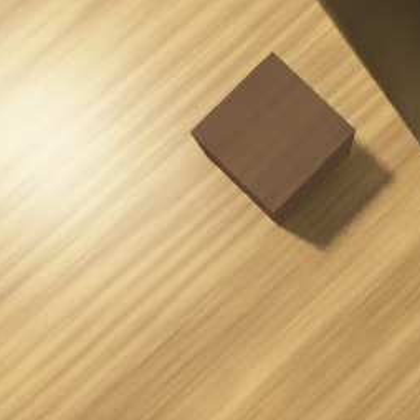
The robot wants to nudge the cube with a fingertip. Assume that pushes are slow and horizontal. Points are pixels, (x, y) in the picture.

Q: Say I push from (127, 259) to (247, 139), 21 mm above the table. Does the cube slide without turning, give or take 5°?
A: No
